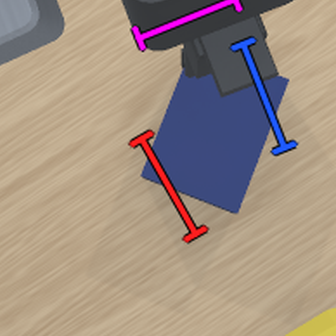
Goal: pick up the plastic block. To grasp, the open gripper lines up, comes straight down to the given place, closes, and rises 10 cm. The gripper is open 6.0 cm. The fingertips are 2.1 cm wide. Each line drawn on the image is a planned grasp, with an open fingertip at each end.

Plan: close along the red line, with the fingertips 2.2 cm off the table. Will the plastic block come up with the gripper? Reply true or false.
false
